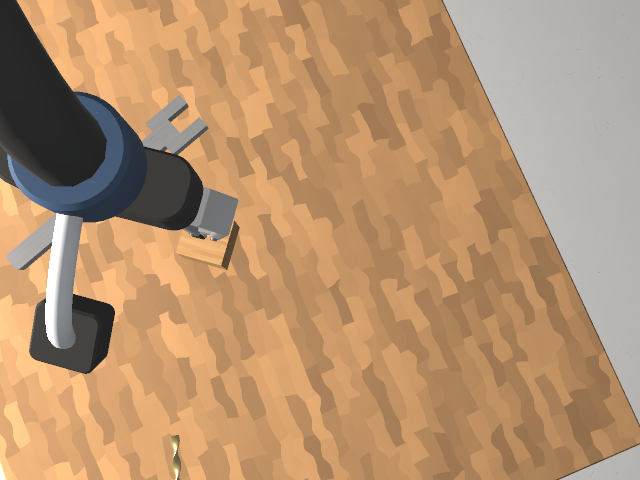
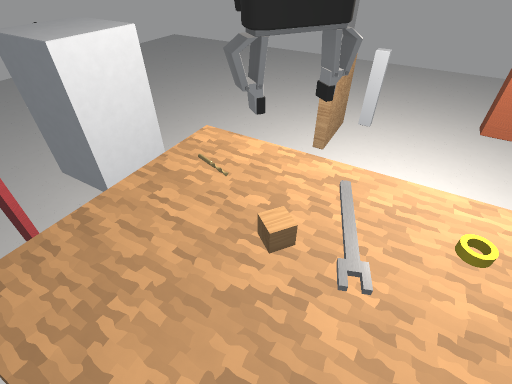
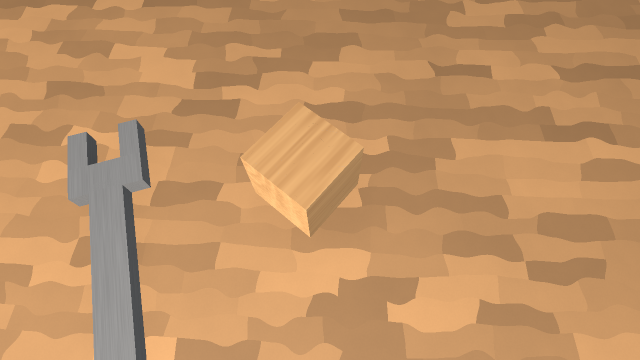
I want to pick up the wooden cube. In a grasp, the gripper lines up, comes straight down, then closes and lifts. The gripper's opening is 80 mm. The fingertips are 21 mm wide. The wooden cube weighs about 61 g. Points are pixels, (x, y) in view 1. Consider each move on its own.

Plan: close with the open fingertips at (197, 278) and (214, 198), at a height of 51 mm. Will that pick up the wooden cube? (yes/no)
no

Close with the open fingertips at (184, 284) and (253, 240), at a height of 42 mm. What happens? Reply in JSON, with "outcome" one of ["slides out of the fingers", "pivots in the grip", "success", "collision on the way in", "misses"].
{"outcome": "slides out of the fingers"}

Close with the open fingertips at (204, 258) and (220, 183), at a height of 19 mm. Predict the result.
A finger hits the wooden cube on the way in.

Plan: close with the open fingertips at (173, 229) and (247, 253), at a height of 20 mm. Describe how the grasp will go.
It's held firmly, and lifts cleanly.

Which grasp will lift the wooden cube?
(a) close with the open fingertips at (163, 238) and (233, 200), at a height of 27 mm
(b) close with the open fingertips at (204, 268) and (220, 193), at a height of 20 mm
(b)

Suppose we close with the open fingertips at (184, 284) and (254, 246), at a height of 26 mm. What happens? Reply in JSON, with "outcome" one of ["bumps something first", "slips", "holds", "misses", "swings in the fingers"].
{"outcome": "slips"}

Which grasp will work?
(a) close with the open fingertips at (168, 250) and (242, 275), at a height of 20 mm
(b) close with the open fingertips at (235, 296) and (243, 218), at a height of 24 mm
(a)

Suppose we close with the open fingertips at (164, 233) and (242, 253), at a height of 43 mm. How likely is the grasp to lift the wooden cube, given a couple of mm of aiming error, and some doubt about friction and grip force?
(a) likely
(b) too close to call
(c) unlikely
a
